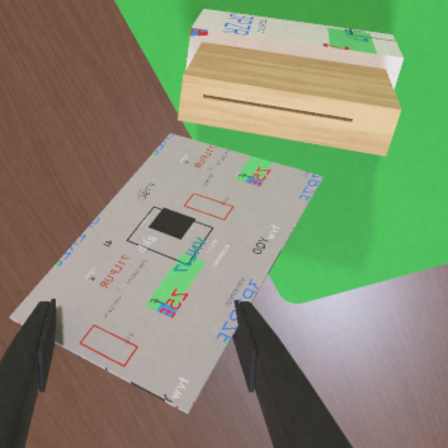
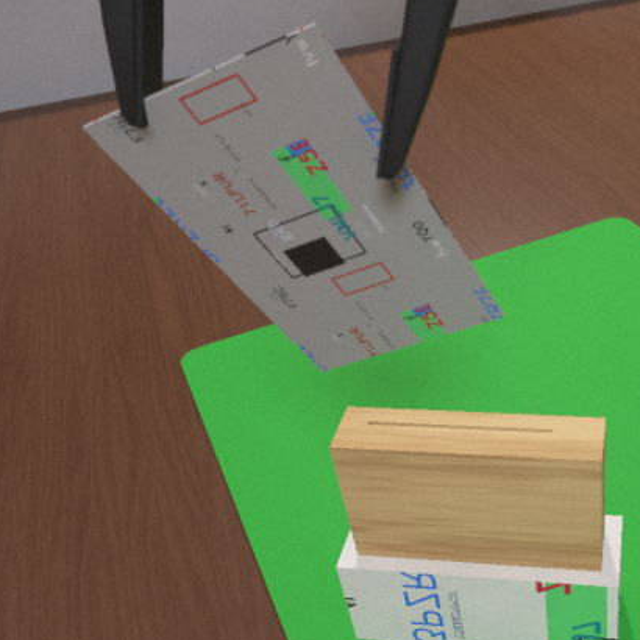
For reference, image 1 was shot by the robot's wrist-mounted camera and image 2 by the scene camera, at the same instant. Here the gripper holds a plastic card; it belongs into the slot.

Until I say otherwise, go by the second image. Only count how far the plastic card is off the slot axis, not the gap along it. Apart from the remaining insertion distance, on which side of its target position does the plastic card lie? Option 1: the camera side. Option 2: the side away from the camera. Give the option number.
1

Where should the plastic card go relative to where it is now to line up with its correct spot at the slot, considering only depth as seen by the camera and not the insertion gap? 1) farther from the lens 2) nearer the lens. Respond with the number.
1

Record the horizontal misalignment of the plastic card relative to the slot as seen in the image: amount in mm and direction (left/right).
9.8 mm left

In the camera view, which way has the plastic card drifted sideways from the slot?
To the left

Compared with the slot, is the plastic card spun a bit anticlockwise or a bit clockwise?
anticlockwise

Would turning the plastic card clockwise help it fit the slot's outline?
Yes.

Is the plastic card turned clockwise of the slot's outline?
No.

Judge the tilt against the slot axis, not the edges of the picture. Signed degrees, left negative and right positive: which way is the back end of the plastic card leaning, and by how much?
-21.6°

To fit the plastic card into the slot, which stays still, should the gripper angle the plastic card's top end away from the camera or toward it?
Angle the top end 11.4 degrees away from the camera.
